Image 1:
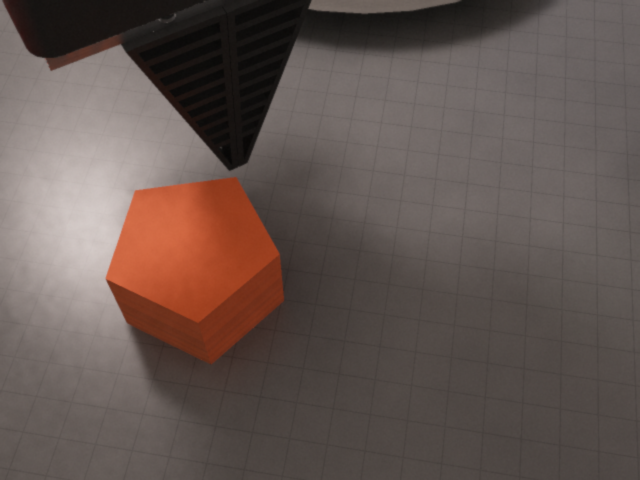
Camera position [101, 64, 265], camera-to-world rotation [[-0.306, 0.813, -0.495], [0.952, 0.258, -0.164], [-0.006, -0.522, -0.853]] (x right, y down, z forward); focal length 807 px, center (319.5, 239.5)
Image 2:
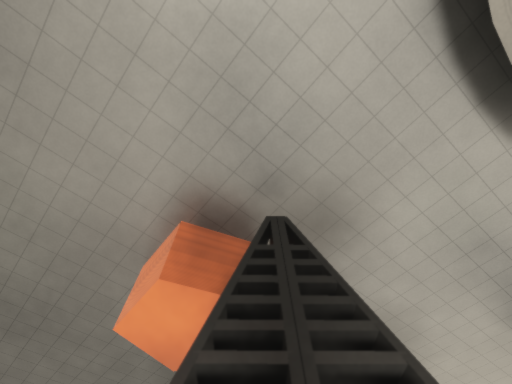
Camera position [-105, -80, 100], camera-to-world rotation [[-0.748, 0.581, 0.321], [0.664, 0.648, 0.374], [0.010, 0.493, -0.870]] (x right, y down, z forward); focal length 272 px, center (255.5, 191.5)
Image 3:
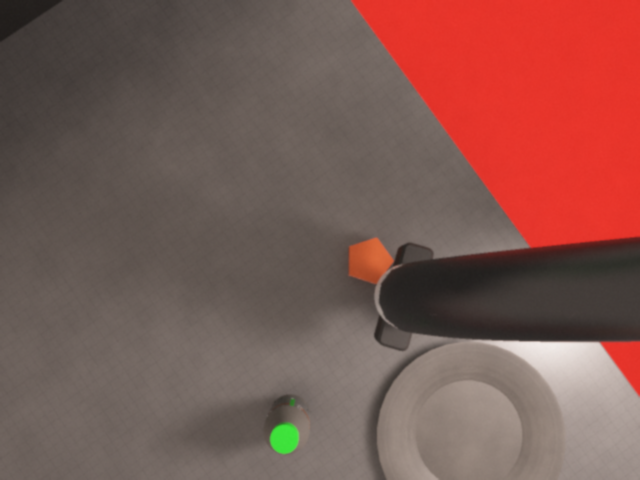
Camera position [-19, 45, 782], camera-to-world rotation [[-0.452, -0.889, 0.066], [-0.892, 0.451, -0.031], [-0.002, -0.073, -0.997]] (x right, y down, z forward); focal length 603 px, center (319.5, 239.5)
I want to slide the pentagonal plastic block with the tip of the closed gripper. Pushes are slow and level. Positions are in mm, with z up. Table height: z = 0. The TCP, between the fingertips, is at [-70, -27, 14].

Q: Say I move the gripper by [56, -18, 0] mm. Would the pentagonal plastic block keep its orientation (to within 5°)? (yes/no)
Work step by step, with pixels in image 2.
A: The push goes from [275, 224] to [147, 270].
In image 2, it goes mostly left.
The center of mass is at [198, 296]. Projected to the push's height, it's at [199, 292].
The push's line passes above the center of mass.
Pushing left, above the center of mass, turns it counterclockwise.
Answer: no
